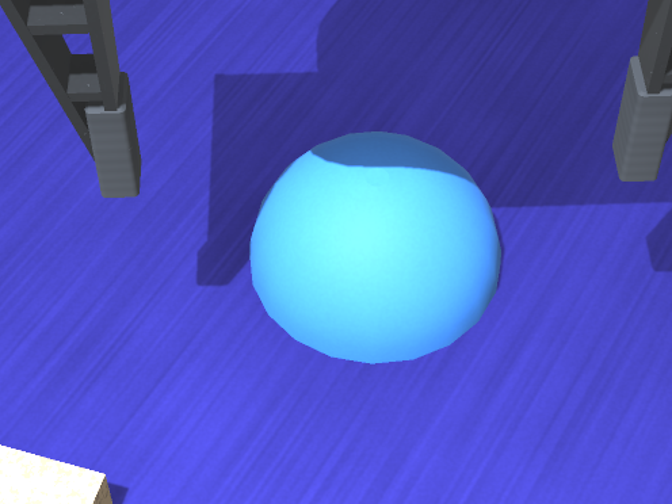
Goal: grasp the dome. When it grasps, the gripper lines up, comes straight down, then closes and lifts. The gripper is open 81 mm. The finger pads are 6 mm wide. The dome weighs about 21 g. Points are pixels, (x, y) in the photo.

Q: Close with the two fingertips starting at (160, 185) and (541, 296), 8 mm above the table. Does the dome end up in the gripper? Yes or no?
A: Yes
